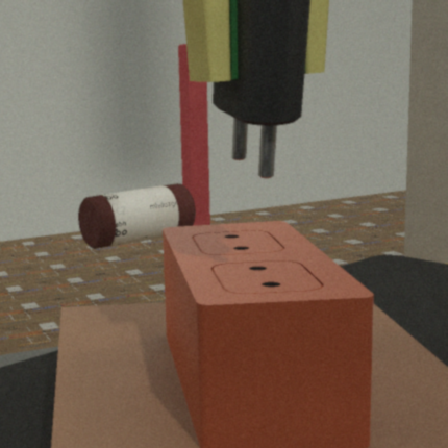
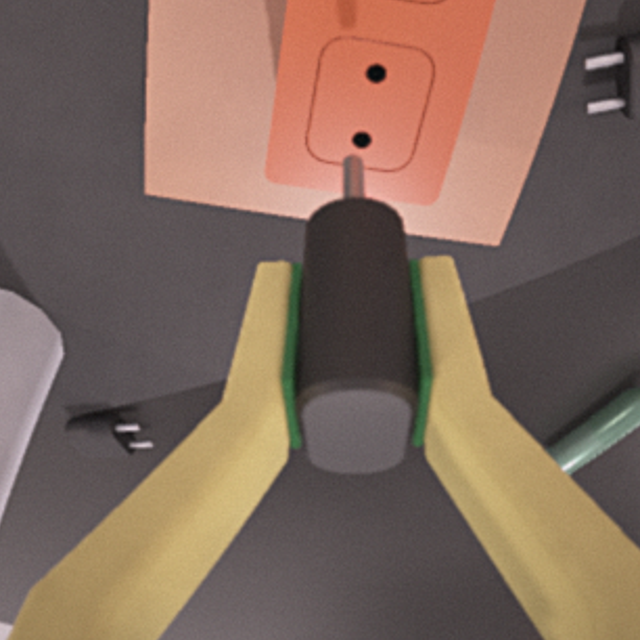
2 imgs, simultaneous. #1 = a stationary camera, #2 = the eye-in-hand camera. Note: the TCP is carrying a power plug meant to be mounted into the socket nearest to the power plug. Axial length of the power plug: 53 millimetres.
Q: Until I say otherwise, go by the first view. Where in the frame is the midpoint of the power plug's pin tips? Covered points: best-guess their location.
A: (251, 167)
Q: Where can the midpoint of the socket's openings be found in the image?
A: (264, 276)
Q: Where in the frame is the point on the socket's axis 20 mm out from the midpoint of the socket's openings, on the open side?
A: (263, 212)
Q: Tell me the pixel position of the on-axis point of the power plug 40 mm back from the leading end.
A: (259, 29)
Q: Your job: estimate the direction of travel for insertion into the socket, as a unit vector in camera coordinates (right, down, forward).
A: [0.08, 0.97, 0.23]
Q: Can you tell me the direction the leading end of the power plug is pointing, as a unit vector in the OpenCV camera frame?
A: [0.06, 0.92, 0.38]
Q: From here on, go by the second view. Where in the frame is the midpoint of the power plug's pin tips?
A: (353, 195)
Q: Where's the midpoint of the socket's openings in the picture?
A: (368, 107)
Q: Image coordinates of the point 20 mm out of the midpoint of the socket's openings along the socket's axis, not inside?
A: (373, 148)
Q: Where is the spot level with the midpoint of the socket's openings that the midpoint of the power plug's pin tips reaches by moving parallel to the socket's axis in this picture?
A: (350, 117)
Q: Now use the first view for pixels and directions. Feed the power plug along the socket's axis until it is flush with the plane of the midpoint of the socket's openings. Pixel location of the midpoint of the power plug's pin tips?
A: (253, 279)
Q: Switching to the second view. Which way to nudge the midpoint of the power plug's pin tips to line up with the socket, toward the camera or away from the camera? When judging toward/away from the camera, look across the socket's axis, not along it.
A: Toward
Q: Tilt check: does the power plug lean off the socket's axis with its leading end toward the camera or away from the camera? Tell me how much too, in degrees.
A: Toward, 9°
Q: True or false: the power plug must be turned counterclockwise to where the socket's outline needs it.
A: False
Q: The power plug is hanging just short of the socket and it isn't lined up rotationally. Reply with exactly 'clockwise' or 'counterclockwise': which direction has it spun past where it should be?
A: counterclockwise
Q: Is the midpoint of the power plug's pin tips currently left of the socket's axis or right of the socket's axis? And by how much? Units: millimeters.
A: Left, 4.8 mm
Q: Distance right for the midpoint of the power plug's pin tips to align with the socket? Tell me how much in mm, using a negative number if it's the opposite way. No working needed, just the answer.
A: +4.8
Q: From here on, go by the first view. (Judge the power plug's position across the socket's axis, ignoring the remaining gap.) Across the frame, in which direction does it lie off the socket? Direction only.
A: left
